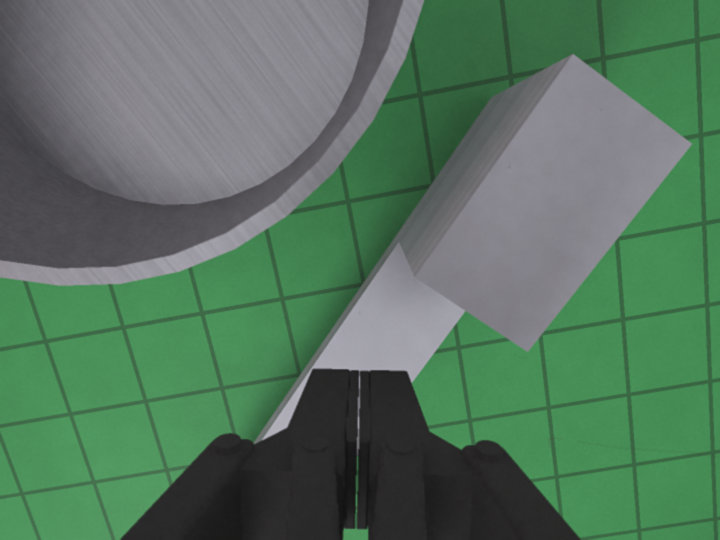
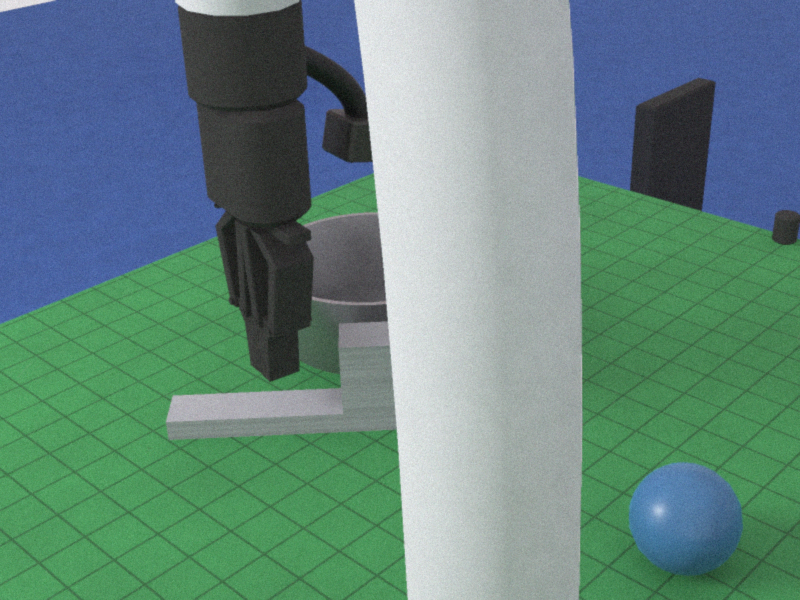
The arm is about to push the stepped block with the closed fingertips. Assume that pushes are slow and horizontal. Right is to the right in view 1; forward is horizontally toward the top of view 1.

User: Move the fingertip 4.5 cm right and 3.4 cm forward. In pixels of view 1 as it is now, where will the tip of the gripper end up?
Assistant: (547, 275)

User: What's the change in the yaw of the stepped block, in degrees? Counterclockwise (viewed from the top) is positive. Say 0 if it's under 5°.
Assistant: 21

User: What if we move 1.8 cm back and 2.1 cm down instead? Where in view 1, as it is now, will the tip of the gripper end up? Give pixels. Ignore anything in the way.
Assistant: (359, 427)

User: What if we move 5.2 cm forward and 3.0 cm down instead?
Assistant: (360, 192)

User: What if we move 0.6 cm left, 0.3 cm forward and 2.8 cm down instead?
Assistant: (339, 352)
